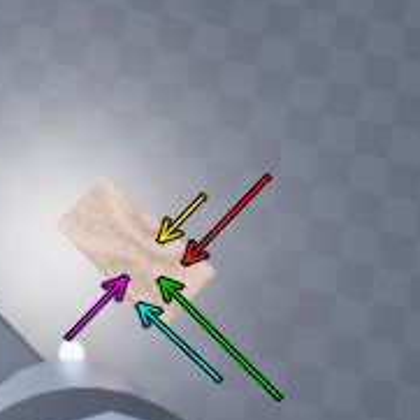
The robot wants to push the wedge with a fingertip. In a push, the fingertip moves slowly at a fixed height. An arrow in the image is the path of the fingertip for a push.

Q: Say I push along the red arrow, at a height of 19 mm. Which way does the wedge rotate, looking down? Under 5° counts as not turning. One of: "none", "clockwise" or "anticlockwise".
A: clockwise
